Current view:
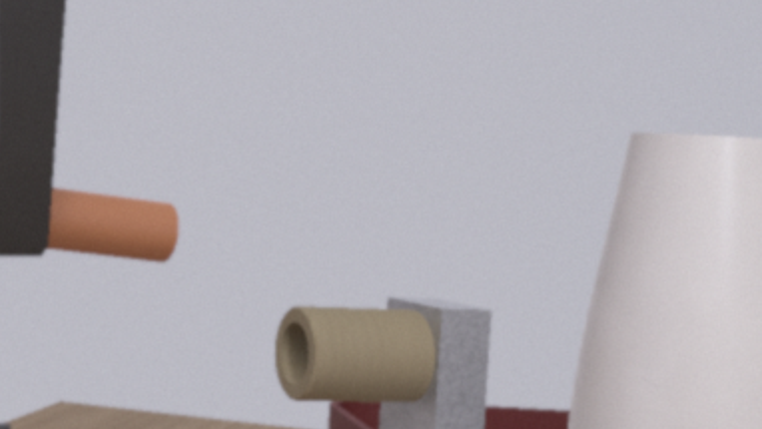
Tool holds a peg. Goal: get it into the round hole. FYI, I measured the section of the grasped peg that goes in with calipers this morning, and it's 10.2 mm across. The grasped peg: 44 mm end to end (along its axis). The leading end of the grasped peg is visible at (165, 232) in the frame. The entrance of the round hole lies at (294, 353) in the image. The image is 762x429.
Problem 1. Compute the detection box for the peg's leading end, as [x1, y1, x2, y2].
[151, 203, 178, 262]
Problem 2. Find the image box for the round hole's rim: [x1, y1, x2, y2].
[280, 321, 308, 384]
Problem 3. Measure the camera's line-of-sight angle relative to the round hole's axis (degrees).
64
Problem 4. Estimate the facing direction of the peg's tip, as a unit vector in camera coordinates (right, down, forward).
[0.91, 0.13, 0.40]
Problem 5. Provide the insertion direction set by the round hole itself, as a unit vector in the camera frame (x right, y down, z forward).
[0.94, 0.06, 0.33]
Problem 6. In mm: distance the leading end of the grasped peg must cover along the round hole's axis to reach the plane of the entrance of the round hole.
25.2 mm
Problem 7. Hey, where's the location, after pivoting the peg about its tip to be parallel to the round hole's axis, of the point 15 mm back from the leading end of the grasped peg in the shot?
(82, 228)
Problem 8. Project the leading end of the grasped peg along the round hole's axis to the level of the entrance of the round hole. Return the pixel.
(298, 238)
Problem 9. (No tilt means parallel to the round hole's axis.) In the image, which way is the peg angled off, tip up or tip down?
Tip down
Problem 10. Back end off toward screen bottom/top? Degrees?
Toward screen top, 4°
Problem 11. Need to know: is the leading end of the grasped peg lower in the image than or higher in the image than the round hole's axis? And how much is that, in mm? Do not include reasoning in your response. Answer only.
19.9 mm higher
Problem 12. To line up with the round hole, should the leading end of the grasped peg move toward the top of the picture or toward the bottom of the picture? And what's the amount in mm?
19.9 mm down
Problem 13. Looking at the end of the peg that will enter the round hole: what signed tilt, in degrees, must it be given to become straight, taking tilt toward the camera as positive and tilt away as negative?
4°
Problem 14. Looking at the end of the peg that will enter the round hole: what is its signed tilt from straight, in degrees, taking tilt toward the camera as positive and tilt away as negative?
-4°
